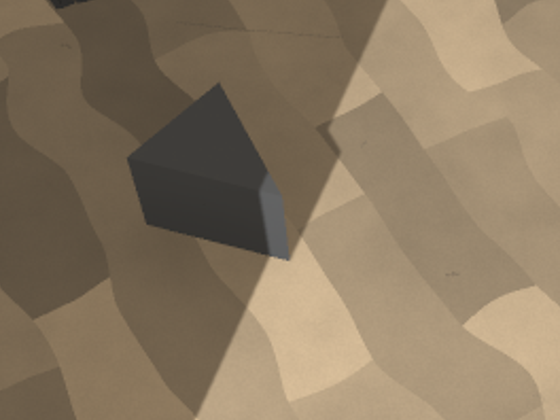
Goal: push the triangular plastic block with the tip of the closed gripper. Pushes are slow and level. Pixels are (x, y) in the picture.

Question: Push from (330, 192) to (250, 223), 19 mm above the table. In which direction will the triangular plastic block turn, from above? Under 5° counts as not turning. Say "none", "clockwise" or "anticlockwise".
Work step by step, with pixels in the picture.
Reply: In the picture, it goes mostly left.
The center of mass is at (215, 179).
The push's line passes below the center of mass.
Pushing left, below the center of mass, turns it clockwise.
Answer: clockwise
